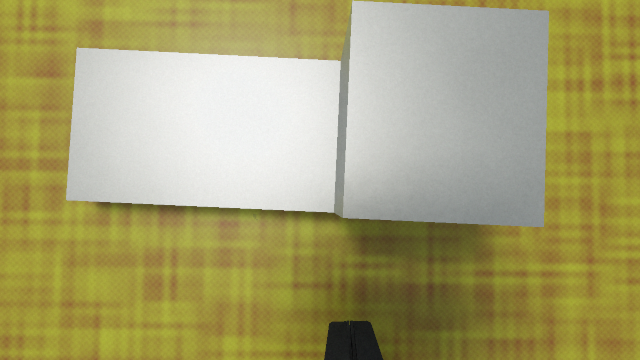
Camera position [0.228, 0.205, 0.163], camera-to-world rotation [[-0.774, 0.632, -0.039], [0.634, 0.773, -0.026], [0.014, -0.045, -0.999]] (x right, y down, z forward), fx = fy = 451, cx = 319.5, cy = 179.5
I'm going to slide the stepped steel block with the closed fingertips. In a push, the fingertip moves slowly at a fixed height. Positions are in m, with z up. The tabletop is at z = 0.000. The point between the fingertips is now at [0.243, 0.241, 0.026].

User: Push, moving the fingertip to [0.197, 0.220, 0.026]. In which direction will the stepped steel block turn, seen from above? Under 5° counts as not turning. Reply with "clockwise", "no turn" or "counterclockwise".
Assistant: counterclockwise
